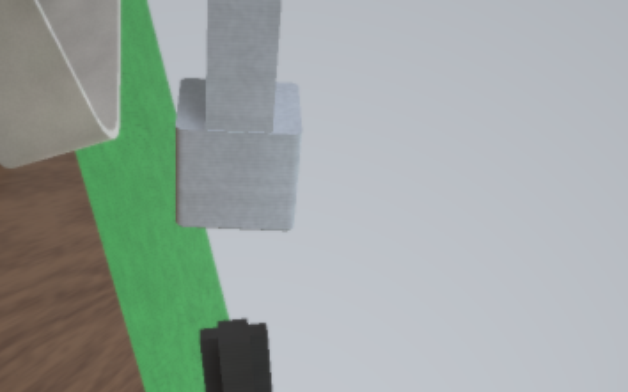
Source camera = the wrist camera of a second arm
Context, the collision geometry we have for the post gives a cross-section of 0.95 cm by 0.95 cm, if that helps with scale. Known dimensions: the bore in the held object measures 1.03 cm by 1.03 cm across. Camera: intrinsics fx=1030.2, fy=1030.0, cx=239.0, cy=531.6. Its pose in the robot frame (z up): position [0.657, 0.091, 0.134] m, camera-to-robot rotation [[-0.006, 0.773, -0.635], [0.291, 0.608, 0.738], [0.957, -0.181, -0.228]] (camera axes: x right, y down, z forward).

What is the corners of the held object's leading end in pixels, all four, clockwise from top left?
(180, 172), (290, 176), (294, 232), (175, 227)
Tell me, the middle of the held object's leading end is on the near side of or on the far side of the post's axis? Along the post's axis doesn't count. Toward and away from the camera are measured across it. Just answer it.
near side
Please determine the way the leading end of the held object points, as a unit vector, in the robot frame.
[0.09, 0.94, -0.33]
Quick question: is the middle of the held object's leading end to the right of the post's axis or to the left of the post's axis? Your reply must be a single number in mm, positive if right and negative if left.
+1.8
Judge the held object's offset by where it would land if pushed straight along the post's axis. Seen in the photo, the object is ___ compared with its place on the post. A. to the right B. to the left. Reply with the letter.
A
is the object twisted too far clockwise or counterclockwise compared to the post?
clockwise
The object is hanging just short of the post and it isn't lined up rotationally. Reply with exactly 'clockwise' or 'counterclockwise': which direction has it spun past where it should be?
clockwise
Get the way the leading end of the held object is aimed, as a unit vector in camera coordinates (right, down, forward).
[-0.04, 0.70, 0.71]
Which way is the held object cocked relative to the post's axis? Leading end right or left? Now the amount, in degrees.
left, 7 degrees
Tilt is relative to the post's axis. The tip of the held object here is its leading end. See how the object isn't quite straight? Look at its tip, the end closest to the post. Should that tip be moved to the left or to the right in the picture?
Right
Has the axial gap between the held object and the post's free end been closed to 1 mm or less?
no
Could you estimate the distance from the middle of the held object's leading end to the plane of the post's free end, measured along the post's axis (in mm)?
18.7 mm
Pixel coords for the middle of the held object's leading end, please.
(235, 201)
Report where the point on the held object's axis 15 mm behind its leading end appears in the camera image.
(240, 81)
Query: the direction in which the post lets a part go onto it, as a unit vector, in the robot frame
[0.33, 0.92, -0.19]
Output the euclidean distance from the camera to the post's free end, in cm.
14.7 cm
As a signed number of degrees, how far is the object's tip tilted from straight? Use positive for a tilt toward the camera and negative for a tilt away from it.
-15°
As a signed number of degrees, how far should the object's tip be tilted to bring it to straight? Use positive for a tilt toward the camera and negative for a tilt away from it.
+15°
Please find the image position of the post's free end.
(233, 331)
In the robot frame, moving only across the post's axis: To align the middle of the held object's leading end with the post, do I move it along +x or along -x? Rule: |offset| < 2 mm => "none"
-x
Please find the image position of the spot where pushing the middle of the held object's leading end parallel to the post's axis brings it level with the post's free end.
(247, 341)
